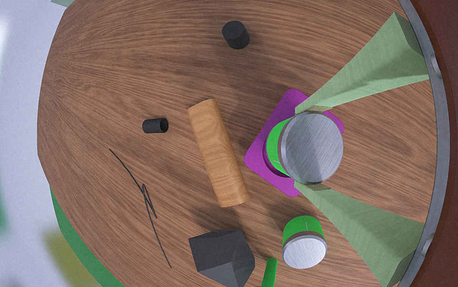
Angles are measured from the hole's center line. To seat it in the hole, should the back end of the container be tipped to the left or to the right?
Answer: left

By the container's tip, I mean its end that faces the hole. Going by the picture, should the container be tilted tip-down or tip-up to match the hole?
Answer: tip-up

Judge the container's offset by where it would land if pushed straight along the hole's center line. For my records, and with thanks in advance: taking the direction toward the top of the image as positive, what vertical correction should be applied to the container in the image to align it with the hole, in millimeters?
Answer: -5.3 mm
